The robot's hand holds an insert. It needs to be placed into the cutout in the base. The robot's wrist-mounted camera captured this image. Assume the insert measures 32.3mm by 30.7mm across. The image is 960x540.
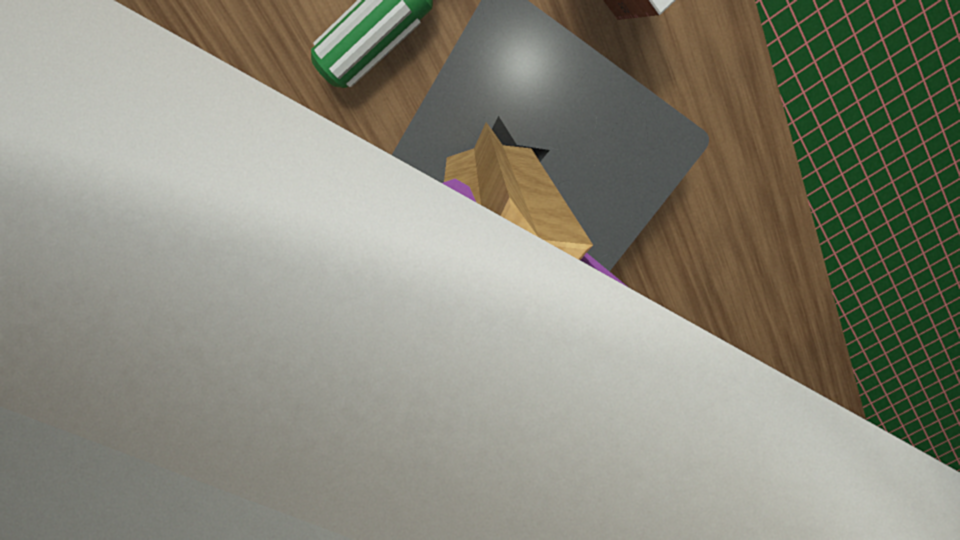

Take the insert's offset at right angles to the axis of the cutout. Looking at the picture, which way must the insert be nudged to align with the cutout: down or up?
Down
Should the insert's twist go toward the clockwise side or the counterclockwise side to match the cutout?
clockwise
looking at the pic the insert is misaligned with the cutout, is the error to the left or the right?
to the left
